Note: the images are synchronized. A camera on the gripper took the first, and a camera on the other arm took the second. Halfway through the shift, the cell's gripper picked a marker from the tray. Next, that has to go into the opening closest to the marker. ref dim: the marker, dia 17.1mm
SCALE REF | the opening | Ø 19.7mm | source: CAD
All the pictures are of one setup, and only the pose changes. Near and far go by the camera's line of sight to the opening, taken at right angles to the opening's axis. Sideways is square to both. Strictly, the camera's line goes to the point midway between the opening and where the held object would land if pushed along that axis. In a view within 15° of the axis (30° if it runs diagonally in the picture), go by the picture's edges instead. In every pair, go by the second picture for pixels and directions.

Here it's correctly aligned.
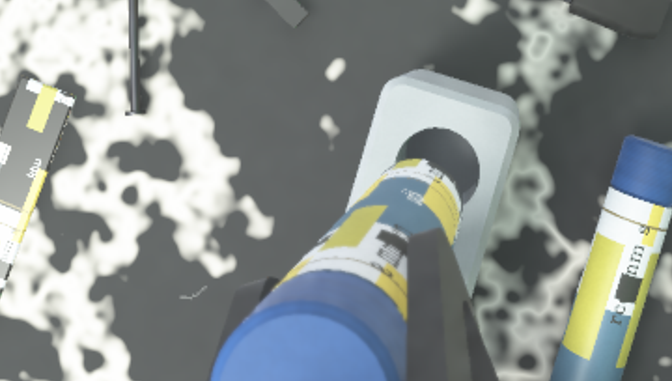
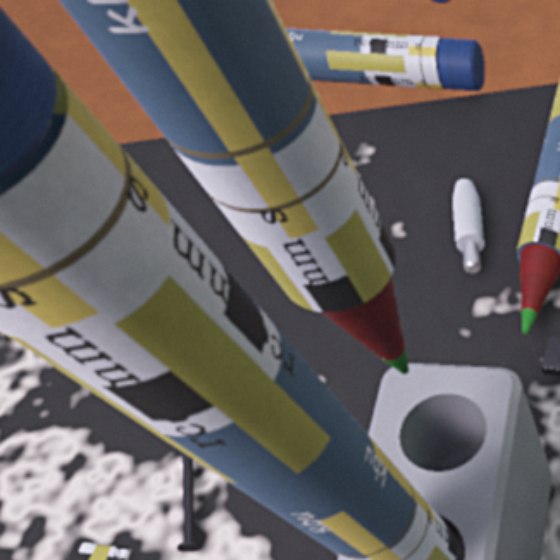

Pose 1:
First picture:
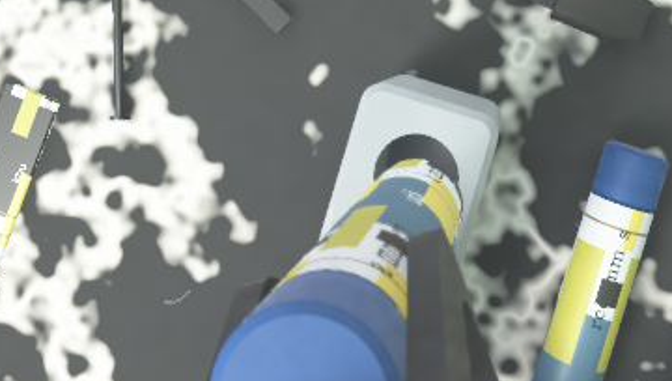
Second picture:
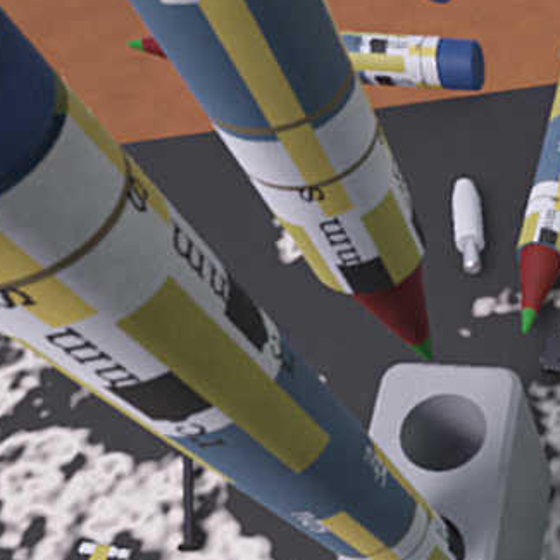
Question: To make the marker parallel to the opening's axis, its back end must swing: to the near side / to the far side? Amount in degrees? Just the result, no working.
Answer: 0°

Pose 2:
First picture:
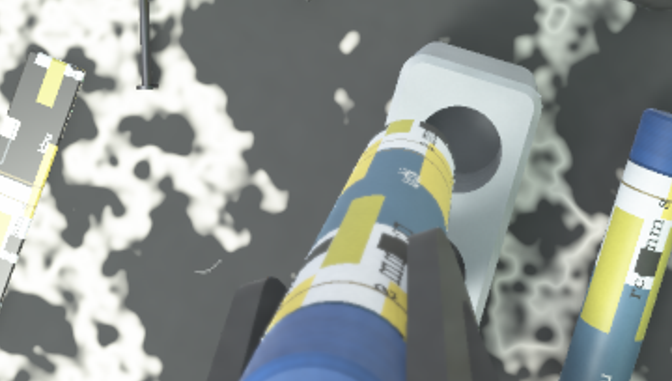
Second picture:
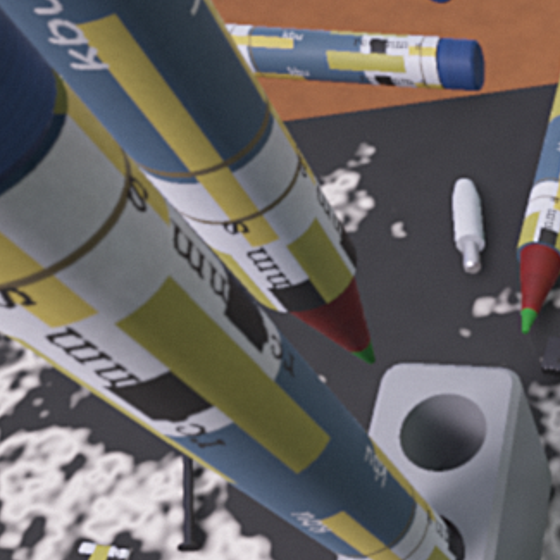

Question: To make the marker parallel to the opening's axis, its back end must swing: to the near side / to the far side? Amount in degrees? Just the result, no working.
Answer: 3° to the far side

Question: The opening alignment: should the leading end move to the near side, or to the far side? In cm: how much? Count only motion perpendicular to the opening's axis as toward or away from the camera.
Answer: 0.84 cm to the near side

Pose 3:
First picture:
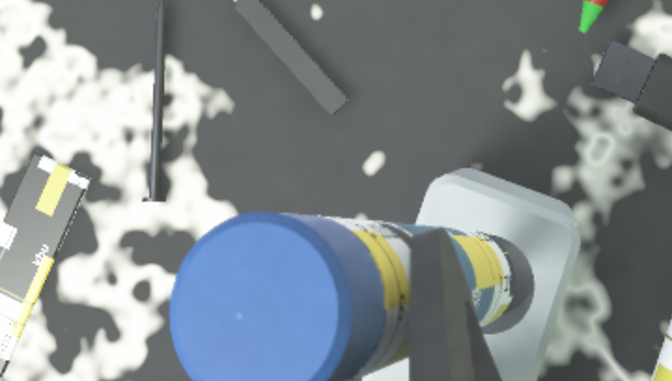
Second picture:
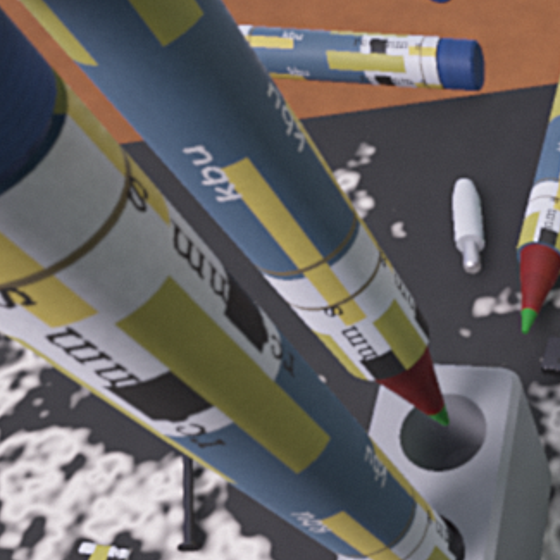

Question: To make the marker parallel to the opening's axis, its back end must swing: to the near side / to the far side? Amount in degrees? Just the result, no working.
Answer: 7° to the near side

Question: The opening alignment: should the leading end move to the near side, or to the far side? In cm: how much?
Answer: 0.15 cm to the near side

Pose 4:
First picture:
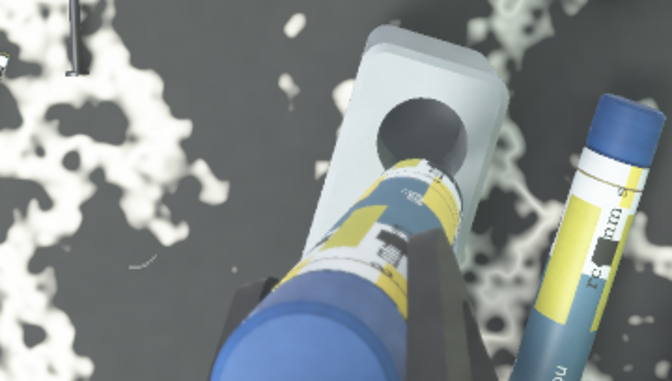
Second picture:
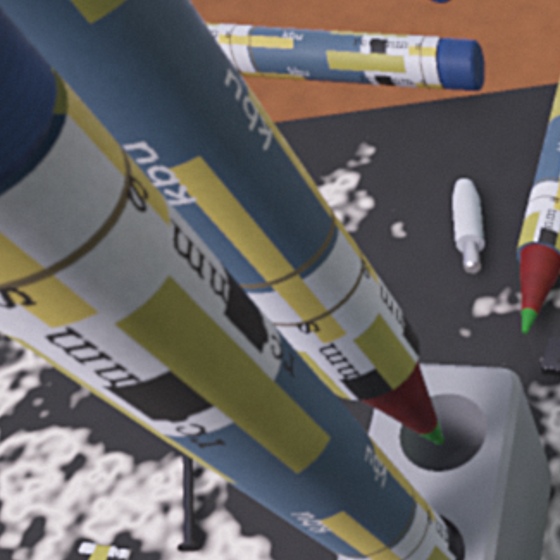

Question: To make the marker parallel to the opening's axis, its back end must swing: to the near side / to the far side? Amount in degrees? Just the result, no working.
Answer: 6° to the near side

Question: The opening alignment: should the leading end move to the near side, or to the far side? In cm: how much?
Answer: 0.71 cm to the far side

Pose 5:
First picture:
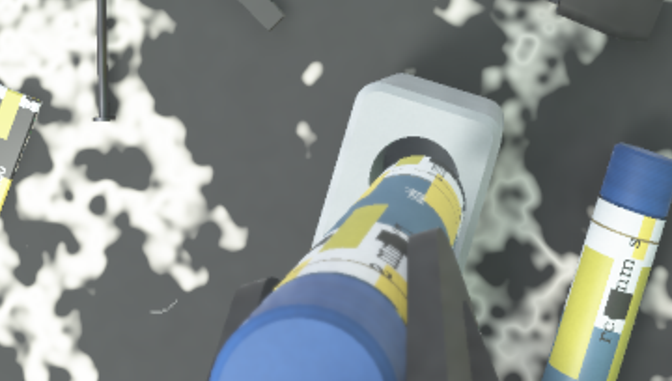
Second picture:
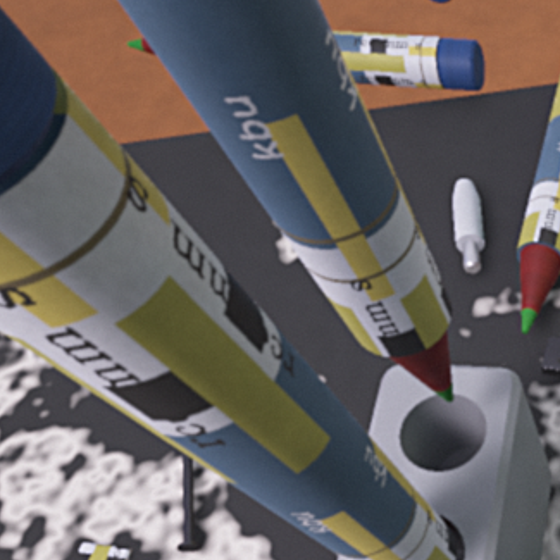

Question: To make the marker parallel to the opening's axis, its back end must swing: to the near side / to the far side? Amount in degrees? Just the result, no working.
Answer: 0°
